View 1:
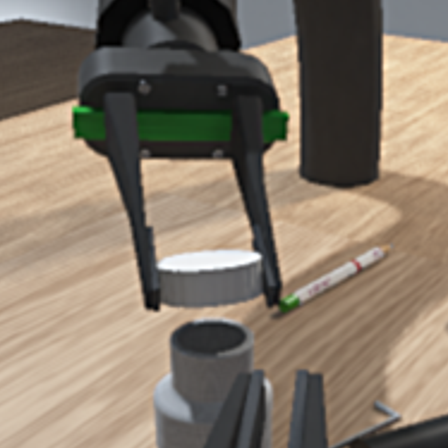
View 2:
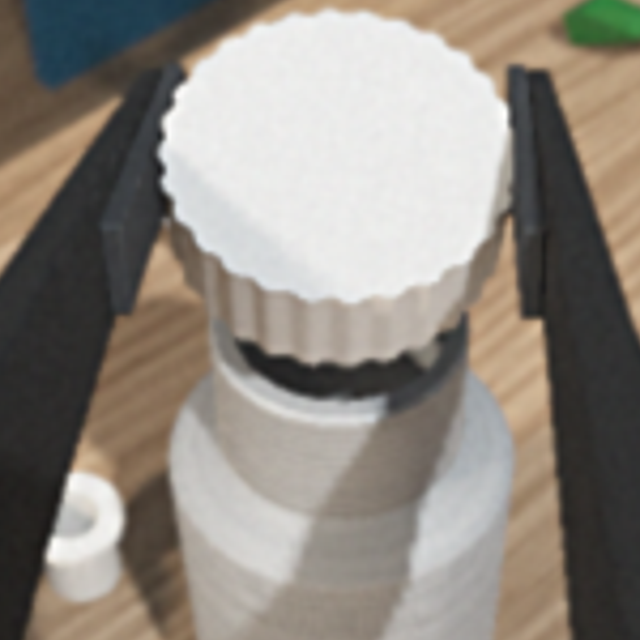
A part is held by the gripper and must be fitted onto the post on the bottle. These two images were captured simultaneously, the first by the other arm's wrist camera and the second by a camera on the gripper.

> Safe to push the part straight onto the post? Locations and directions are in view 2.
Not yet. Tilt the part's tail end 14° further from the camera, pivoting on its leading end. Then slide it straight on.
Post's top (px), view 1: [212, 336]
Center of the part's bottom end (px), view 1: [211, 296]
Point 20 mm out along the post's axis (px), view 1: [210, 288]
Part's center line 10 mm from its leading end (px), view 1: [209, 269]
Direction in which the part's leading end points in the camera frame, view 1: [0.05, 0.96, 0.26]
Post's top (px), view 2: [339, 320]
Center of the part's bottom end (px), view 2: [336, 216]
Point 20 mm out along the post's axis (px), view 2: [338, 197]
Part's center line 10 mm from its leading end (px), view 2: [338, 165]
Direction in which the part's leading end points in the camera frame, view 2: [-0.08, 0.67, 0.74]
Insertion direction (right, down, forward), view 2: [-0.04, 0.83, 0.56]
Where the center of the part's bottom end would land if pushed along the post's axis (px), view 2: [338, 319]
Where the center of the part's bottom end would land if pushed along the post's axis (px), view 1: [212, 336]
